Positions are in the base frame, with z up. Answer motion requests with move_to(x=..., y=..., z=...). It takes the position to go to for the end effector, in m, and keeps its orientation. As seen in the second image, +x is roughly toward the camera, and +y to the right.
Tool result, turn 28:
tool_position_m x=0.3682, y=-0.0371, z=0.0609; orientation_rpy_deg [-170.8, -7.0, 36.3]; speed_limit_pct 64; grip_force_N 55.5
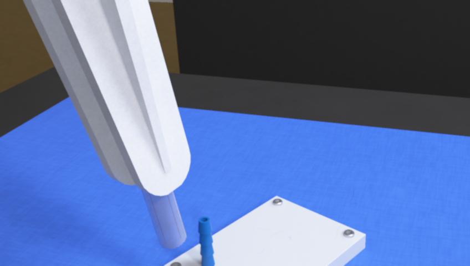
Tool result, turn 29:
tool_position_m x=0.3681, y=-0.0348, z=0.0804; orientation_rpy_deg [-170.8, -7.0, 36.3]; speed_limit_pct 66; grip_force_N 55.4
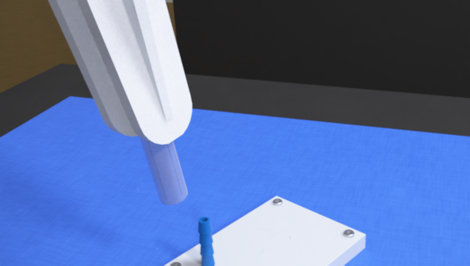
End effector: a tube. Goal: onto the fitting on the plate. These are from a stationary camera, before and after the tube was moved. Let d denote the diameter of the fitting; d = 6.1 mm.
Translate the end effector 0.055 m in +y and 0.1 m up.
move_to(x=0.3681, y=0.0202, z=0.1804)

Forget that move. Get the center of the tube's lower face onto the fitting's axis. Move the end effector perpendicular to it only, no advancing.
move_to(x=0.3555, y=-0.0233, z=0.0804)
